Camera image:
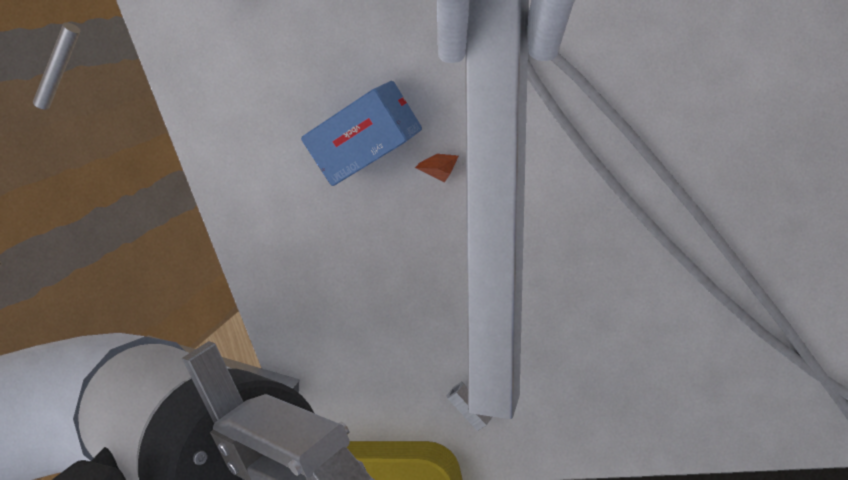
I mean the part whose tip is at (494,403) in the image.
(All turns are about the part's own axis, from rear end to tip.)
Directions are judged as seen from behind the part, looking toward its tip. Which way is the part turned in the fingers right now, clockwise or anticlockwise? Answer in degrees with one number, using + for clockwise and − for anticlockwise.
17

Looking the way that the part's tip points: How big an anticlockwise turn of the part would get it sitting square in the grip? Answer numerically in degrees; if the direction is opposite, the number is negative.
17

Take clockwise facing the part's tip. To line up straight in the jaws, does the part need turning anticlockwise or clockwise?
Clockwise

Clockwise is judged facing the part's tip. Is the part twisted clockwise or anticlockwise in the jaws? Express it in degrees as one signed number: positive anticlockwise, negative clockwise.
17
